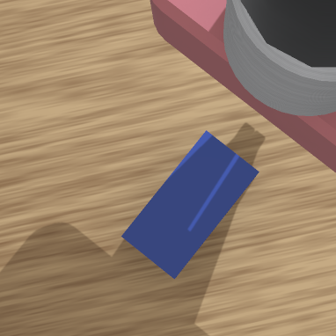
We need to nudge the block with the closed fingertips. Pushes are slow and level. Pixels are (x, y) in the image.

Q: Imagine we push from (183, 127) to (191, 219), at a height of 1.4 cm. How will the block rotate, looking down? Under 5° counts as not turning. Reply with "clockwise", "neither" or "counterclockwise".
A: clockwise
